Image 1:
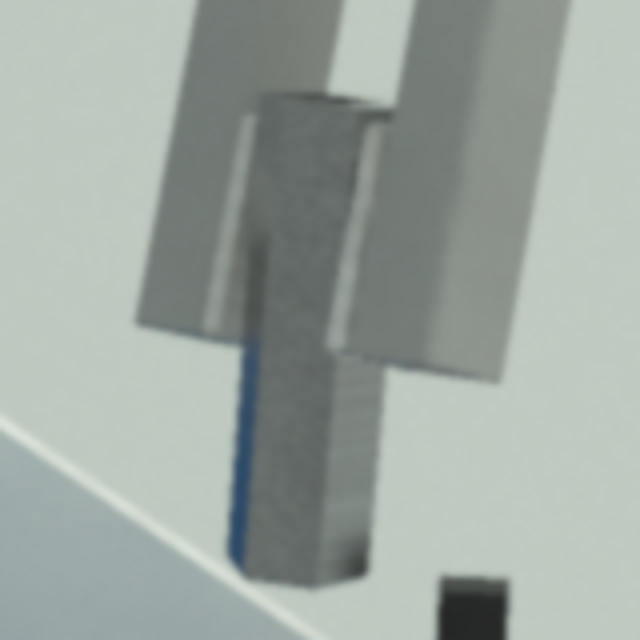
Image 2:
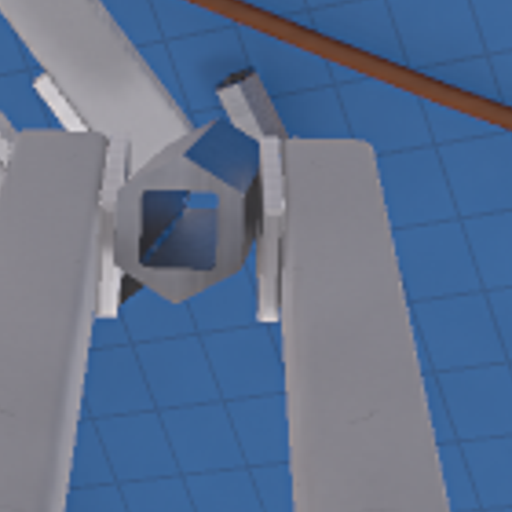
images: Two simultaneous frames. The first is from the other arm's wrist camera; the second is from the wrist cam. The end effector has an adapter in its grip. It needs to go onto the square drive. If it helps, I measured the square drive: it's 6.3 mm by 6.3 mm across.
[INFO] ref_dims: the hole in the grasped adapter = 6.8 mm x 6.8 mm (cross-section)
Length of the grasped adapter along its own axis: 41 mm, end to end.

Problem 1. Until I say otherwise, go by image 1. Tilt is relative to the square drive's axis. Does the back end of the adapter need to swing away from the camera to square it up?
Yes

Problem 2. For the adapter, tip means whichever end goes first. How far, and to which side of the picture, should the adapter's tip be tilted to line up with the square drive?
2° to the right

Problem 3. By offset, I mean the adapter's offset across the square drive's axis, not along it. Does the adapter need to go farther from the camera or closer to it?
Farther from the camera, by 1 mm.

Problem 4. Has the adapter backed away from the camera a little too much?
No

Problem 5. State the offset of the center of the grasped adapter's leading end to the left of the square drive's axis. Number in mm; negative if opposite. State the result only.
16

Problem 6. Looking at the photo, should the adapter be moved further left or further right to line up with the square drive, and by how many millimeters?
Further right, 16 mm
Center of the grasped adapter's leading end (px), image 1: [296, 569]
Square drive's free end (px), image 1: [474, 584]
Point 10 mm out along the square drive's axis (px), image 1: [481, 473]
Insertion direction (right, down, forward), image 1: [-0.06, 0.99, 0.11]
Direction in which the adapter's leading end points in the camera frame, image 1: [-0.10, 0.98, 0.18]
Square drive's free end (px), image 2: [109, 275]
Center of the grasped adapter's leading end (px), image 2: [217, 177]
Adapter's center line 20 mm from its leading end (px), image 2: [200, 199]
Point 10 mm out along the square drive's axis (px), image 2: [103, 294]
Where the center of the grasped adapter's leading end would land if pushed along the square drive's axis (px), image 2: [217, 175]
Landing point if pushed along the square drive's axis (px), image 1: [296, 578]

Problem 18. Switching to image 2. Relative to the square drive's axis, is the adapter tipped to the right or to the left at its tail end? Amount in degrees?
4° left

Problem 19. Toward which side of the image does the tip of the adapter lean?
Right
